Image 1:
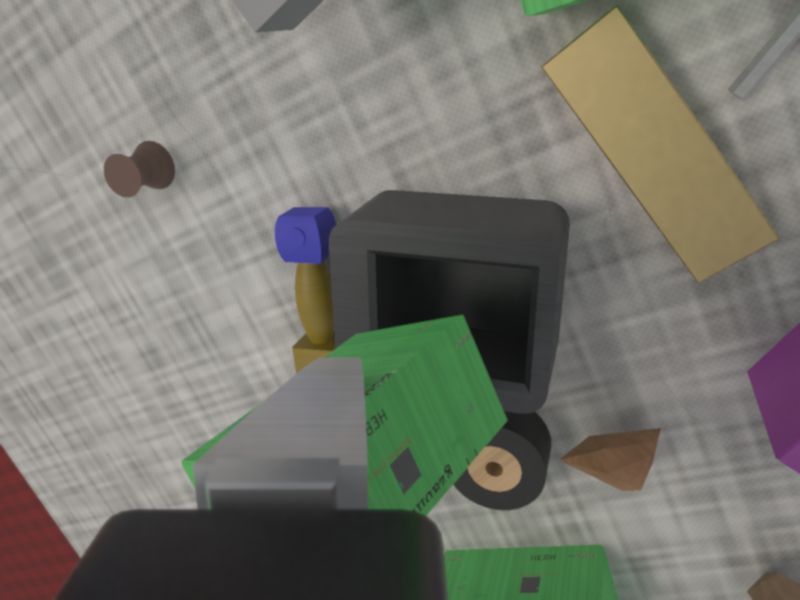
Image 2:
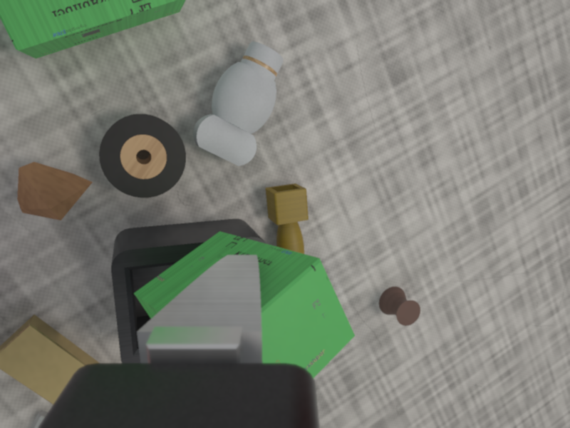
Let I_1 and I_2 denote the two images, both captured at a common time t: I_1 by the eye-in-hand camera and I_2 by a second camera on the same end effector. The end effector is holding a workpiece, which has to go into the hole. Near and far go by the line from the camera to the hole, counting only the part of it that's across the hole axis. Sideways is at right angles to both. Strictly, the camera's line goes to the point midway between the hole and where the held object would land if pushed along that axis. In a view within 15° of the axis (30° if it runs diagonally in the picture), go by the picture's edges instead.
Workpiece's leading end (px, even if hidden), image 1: (428, 373)
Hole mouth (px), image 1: (448, 322)
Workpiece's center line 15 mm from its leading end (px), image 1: (399, 399)
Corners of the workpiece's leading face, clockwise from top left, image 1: (360, 334), (463, 316), (505, 416), (400, 420)
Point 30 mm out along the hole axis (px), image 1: (422, 368)
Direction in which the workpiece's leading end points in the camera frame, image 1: [0.58, -0.42, 0.70]
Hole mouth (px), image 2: (188, 304)
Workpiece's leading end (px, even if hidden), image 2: (197, 291)
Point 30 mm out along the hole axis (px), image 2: (197, 334)
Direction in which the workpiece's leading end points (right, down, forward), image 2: [-0.58, -0.09, 0.81]
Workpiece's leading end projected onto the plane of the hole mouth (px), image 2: (193, 280)
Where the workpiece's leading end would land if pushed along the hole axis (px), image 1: (439, 353)

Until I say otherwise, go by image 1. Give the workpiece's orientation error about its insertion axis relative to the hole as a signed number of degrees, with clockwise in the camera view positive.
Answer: -25°

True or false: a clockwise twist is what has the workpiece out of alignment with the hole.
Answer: False

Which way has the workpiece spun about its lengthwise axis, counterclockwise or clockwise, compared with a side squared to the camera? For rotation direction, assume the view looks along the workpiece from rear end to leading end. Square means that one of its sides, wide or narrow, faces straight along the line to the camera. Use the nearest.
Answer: Clockwise

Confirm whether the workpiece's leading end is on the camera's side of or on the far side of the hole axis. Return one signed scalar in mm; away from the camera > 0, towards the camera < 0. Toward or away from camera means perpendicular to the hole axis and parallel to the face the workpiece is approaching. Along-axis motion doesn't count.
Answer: 11.4

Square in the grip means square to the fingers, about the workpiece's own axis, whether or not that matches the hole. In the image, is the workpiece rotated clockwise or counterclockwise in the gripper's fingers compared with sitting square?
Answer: counterclockwise

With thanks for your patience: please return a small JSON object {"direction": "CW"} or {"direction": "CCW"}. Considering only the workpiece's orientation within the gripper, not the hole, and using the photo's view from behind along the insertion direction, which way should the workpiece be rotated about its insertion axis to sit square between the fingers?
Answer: {"direction": "CW"}

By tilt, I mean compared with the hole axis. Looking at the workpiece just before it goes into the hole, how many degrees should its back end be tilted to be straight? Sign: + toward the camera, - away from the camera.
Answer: +13°
